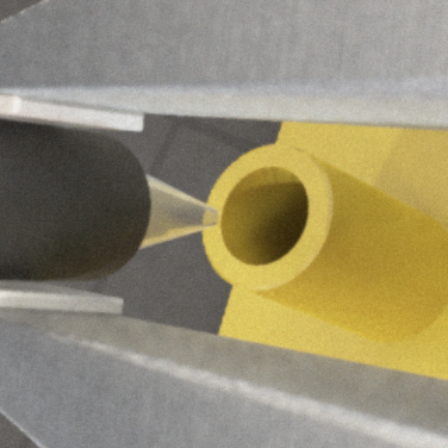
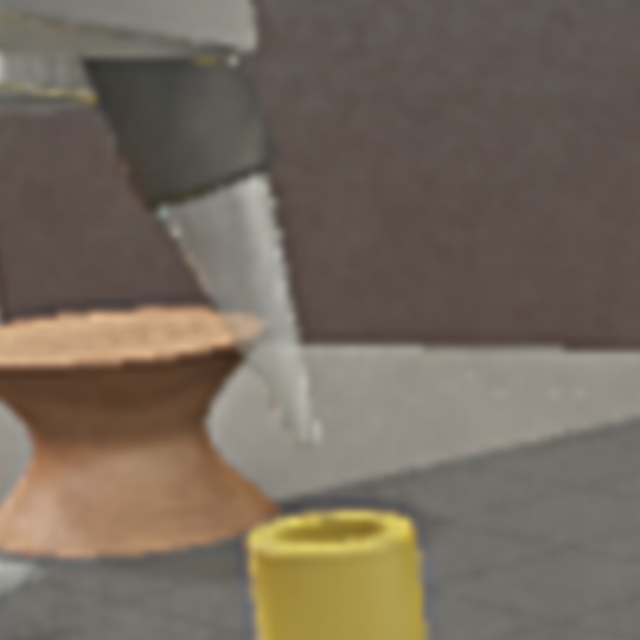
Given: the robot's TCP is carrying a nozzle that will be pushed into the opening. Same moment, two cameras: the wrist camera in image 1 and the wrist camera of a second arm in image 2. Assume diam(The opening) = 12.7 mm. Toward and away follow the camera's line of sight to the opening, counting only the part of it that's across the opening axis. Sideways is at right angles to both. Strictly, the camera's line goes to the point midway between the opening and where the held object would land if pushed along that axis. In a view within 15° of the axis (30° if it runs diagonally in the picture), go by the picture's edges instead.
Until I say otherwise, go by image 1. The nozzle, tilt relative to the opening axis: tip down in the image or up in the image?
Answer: up
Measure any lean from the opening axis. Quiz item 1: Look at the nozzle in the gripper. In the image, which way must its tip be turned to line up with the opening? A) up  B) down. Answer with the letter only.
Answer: B
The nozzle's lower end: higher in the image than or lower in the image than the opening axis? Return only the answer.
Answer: lower
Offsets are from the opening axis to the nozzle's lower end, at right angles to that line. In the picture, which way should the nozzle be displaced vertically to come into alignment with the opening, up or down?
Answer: Up
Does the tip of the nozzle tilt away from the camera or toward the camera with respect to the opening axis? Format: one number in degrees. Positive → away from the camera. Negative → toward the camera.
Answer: 12
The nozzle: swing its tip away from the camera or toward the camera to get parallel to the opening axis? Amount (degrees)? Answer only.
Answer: toward, 12°
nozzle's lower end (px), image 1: (210, 217)
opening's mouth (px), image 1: (263, 215)
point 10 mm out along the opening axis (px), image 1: (217, 194)
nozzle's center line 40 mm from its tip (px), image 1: (26, 201)
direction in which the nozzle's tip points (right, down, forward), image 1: [0.60, 0.02, 0.80]
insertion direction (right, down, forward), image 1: [0.69, 0.24, 0.68]
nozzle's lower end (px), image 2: (307, 443)
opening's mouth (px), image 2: (331, 531)
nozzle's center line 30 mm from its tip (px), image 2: (201, 163)
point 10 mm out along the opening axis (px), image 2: (320, 438)
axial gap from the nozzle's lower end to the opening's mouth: 9 mm
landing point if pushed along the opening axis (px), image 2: (317, 527)
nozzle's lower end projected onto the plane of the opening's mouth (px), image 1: (252, 235)
